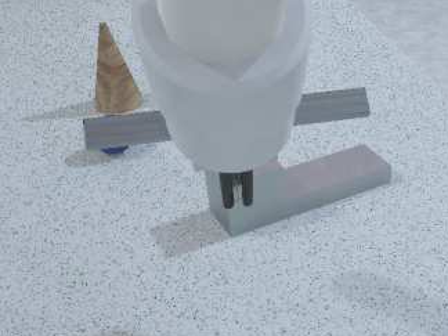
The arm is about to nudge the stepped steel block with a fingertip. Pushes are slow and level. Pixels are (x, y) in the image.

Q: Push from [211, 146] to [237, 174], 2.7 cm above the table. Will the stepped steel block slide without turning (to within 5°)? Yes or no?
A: No
